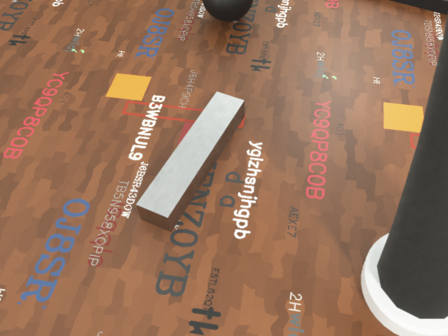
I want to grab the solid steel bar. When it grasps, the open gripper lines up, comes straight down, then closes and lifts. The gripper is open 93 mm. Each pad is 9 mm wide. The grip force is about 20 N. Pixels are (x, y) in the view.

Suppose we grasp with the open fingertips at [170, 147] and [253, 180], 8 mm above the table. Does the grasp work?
Yes
